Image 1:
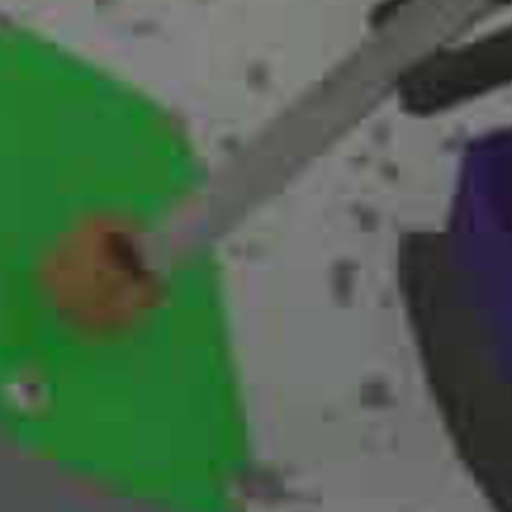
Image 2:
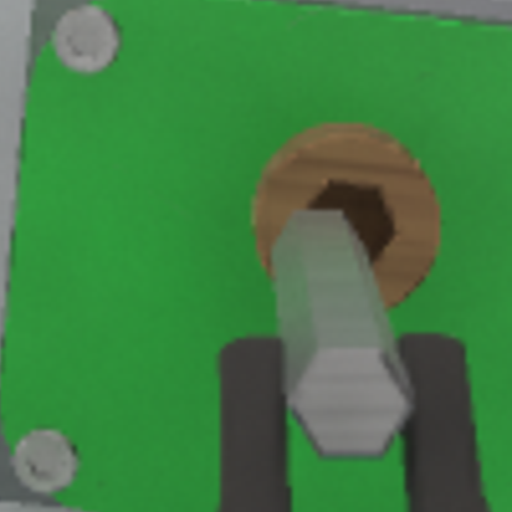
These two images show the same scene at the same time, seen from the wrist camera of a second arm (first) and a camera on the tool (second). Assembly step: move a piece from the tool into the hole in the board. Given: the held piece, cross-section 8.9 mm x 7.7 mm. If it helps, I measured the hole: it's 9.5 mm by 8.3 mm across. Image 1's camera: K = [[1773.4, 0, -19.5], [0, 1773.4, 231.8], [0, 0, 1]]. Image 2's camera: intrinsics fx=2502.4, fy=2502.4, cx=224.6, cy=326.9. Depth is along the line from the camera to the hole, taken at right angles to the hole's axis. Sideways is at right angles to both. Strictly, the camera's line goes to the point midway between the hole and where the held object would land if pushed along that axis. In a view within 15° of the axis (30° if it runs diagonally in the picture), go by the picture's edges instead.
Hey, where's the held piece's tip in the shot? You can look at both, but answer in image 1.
[153, 259]

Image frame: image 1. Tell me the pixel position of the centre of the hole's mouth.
[128, 255]

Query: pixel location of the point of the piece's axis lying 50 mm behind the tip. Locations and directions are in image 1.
[383, 63]

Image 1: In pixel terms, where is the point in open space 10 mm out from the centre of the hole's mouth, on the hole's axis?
[170, 219]

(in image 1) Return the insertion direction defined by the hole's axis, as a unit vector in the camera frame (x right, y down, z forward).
[-0.60, 0.57, 0.56]

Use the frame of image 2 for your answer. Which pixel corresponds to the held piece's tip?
[317, 248]

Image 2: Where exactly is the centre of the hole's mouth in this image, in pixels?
[348, 228]

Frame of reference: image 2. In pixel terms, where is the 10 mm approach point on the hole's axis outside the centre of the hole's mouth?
[353, 244]

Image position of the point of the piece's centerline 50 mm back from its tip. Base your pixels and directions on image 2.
[340, 354]

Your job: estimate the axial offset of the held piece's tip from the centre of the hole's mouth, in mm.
3.6 mm

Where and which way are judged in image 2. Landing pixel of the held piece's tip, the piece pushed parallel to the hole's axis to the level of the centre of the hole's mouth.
[316, 242]

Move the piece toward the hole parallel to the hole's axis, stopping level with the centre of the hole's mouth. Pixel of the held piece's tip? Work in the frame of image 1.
[138, 272]

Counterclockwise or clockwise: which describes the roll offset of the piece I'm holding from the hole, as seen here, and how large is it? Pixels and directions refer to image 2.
Counterclockwise, 7.4°.

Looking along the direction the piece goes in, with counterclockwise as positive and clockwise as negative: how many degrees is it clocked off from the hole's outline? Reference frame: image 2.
7.4°

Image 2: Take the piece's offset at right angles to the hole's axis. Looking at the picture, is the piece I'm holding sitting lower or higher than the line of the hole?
lower

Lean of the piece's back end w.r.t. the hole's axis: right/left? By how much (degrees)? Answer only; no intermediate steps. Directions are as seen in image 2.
0.0°
